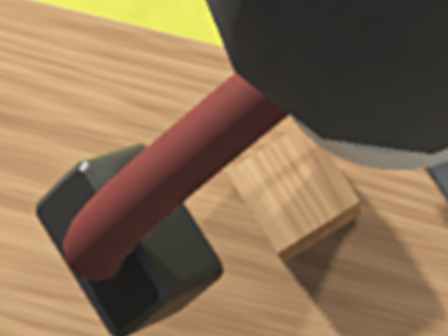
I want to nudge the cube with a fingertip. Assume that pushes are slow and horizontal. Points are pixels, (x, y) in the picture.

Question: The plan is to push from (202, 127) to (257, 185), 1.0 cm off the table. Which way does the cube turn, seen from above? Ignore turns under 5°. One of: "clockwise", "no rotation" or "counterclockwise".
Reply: counterclockwise
